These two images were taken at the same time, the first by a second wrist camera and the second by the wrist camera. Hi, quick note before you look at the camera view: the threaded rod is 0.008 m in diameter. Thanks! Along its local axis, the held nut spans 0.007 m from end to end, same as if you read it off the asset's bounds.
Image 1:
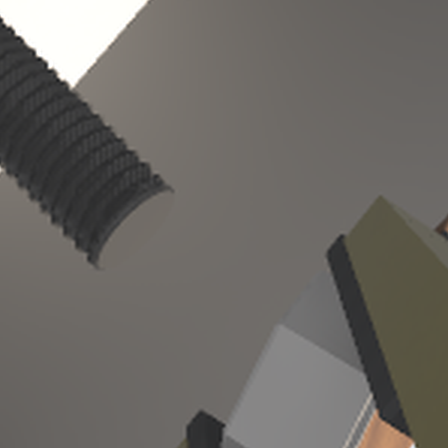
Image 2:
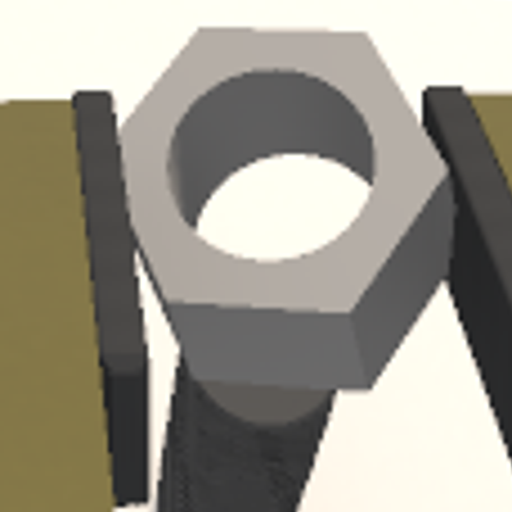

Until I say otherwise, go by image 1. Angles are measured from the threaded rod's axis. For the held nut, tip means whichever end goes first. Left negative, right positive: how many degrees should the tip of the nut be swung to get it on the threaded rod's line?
15°

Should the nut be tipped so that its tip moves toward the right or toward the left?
Its tip should move toward the right.

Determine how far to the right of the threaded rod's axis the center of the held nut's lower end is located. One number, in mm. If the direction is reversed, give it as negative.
-0.2

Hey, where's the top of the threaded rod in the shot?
[136, 230]

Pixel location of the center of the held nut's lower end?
[267, 370]

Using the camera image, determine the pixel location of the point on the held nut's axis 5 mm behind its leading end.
[335, 412]

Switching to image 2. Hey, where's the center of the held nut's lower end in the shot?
[292, 245]

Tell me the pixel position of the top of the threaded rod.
[263, 345]

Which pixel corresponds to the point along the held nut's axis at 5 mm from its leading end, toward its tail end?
[276, 184]

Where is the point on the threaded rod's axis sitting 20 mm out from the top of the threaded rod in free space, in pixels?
[305, 173]

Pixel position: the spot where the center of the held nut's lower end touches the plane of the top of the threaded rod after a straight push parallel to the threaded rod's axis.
[266, 350]

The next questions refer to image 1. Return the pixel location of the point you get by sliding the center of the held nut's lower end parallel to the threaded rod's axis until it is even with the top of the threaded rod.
[134, 232]

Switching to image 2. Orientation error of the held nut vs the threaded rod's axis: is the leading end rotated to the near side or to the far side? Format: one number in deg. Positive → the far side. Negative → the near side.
-4
